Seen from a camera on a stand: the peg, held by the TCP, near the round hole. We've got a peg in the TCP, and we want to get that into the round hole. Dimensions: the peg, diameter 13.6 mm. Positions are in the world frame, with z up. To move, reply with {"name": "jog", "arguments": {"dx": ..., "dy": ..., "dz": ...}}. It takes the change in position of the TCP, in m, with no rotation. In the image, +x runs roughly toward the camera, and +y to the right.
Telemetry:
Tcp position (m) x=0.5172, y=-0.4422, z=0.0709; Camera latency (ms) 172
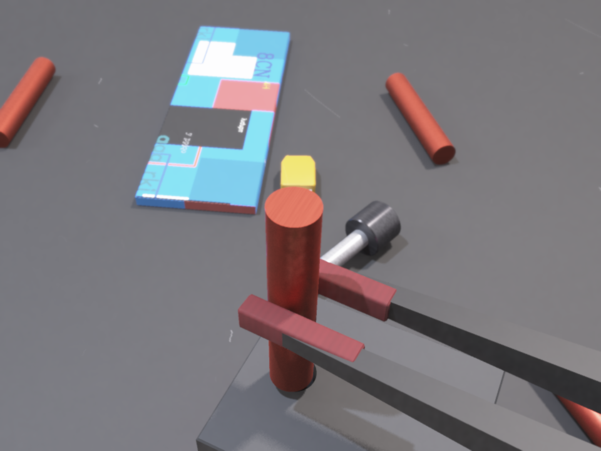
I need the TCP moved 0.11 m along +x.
{"name": "jog", "arguments": {"dx": 0.1100, "dy": 0.0000, "dz": 0.0000}}
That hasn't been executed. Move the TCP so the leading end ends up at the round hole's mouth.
{"name": "jog", "arguments": {"dx": -0.0026, "dy": 0.0009, "dz": -0.0040}}
